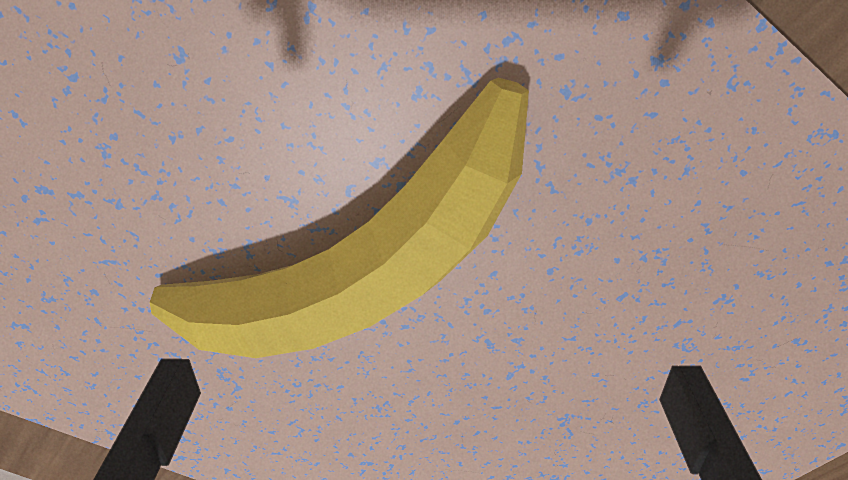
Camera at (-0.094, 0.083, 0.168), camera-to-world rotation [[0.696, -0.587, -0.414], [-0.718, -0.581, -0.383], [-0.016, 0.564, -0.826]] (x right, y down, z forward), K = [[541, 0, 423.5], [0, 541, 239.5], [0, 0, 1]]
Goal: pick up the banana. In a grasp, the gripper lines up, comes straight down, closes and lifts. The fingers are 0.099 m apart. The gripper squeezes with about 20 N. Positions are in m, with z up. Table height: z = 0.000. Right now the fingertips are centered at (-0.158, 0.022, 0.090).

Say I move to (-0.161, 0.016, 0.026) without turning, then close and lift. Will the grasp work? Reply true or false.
false
